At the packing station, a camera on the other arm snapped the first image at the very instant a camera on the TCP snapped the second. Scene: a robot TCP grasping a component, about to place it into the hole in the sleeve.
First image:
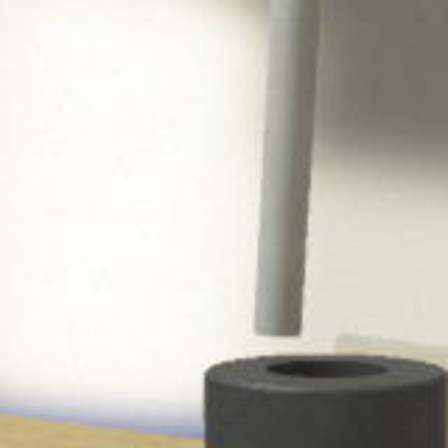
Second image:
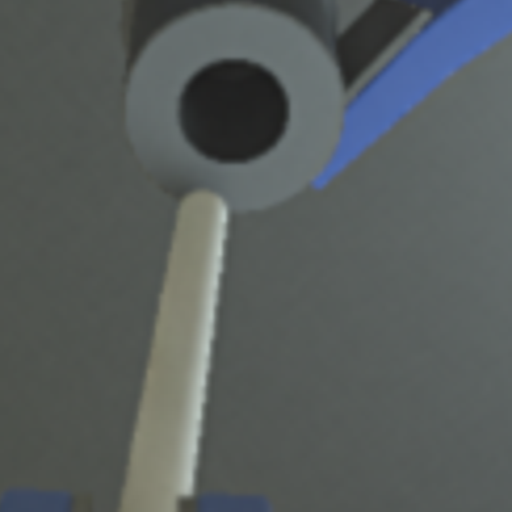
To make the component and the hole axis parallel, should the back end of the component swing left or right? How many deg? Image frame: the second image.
Right, 3 deg
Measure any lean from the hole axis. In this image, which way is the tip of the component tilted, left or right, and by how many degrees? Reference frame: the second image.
Right, 3 degrees
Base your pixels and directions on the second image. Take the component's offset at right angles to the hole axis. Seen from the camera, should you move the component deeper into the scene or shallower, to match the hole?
Shallower
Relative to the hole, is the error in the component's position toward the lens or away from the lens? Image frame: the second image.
Away from the lens
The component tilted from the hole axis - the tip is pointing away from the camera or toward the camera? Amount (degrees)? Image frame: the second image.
Away, 1 deg
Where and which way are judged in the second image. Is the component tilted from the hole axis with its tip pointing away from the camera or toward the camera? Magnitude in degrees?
Away, 1 deg
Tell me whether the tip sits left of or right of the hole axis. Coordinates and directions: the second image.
Left
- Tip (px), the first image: [277, 335]
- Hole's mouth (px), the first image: [327, 368]
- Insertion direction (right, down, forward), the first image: [-0.01, 0.99, 0.16]
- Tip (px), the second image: [202, 213]
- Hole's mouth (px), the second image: [233, 111]
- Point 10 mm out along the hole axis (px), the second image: [235, 143]
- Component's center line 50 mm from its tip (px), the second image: [167, 429]
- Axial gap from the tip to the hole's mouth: 2.2 mm
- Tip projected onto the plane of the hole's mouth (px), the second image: [202, 205]
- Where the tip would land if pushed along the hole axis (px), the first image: [277, 355]
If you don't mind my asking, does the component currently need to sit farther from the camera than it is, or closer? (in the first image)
closer
